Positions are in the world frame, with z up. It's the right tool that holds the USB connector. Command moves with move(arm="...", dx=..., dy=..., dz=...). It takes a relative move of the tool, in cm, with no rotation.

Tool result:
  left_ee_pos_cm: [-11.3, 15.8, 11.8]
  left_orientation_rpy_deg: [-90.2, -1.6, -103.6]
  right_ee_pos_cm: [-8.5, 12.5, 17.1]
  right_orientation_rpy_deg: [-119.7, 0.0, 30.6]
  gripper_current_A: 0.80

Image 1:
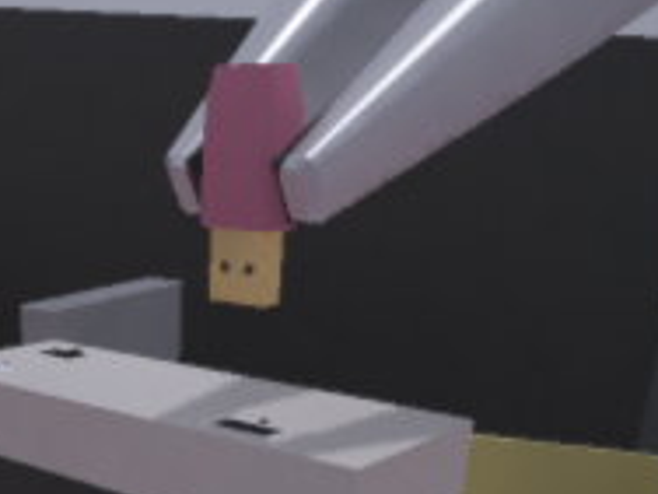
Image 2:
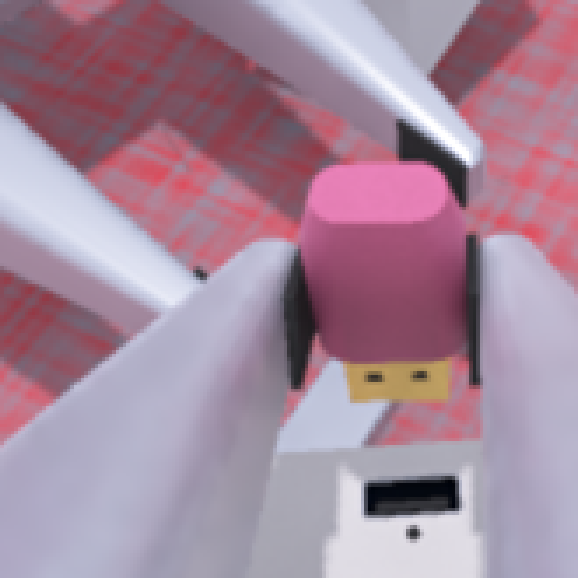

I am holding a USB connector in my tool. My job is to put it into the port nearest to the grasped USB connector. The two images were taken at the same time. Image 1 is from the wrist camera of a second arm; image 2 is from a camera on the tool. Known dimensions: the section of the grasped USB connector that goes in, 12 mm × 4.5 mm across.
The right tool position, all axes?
[-8.5, 12.5, 17.1]
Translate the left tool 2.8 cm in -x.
move(arm="left", dx=-2.8, dy=0.0, dz=0.0)
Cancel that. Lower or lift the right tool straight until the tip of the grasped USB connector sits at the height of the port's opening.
move(arm="right", dx=0.0, dy=0.0, dz=-2.3)
